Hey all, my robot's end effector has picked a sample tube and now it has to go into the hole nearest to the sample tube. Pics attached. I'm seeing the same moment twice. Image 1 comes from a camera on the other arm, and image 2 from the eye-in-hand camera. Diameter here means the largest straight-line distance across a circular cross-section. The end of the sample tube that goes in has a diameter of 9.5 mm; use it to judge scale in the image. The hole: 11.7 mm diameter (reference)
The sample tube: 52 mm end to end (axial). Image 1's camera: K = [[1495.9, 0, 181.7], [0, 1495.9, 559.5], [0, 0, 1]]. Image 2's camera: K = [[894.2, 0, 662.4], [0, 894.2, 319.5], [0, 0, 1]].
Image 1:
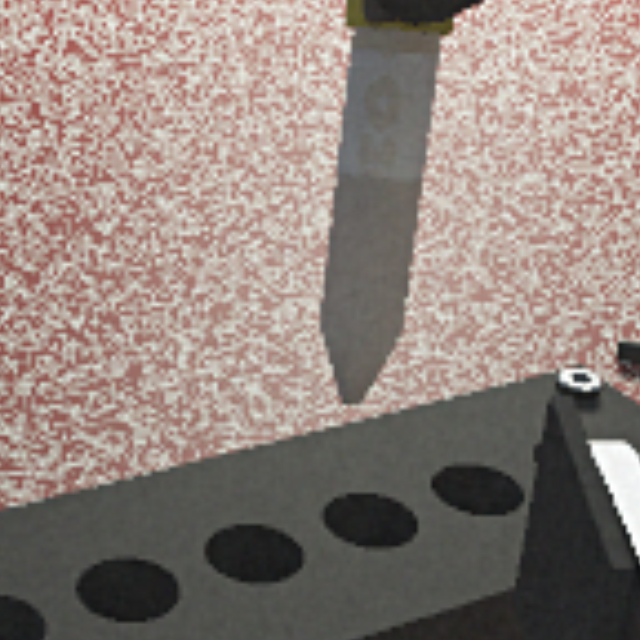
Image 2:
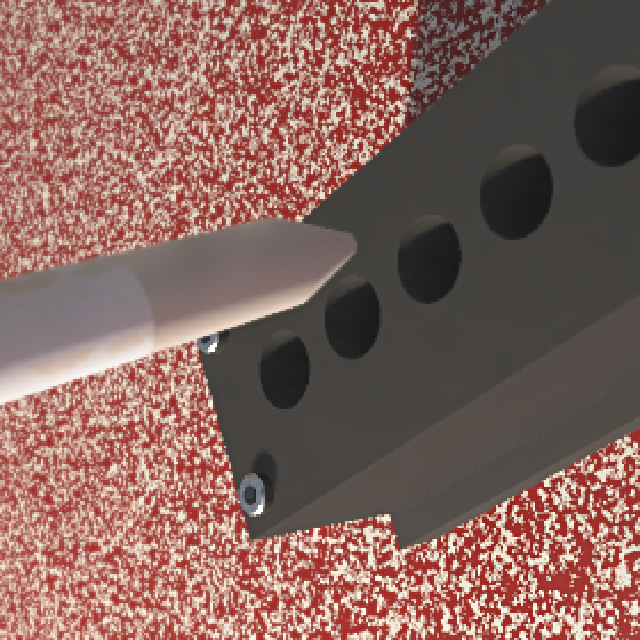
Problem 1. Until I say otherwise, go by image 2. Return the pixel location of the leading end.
(349, 243)
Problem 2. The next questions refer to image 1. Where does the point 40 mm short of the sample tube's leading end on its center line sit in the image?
(397, 33)
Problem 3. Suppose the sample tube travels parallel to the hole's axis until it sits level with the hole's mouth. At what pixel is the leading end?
(333, 519)
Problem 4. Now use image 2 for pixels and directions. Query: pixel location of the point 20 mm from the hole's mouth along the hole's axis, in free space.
(294, 243)
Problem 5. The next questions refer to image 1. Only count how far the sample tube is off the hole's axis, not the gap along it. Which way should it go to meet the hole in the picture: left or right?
Right
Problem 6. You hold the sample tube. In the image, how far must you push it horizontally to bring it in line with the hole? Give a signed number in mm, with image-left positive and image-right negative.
-4 mm
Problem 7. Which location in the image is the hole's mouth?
(370, 520)
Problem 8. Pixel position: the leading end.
(351, 403)
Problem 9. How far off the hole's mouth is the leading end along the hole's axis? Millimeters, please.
16 mm
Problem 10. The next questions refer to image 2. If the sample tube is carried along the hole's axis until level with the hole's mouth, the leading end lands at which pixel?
(453, 256)
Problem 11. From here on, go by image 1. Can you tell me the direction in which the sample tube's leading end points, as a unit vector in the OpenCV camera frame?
[-0.09, 0.95, 0.31]
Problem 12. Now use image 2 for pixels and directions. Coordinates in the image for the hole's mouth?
(428, 259)
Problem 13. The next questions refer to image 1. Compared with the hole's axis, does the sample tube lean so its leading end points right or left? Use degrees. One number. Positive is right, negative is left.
2
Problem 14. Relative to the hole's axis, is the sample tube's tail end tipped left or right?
Left
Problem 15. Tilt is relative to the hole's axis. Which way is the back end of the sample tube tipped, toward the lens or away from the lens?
Away from the lens
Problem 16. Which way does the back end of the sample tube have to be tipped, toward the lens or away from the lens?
Toward the lens
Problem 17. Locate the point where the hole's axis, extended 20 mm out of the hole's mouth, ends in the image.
(395, 376)
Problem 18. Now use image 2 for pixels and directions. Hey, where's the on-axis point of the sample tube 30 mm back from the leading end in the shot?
(67, 322)
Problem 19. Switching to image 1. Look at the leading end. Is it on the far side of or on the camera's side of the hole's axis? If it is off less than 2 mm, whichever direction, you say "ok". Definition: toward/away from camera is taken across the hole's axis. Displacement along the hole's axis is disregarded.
ok
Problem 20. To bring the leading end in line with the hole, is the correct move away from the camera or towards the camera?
Away
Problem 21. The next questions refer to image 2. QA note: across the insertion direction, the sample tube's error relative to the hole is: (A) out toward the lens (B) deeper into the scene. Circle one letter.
A
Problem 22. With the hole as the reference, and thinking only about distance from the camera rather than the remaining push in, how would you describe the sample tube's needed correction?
Further from the camera
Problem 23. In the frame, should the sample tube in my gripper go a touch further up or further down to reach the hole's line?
down
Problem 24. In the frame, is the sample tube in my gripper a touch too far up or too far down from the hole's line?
up
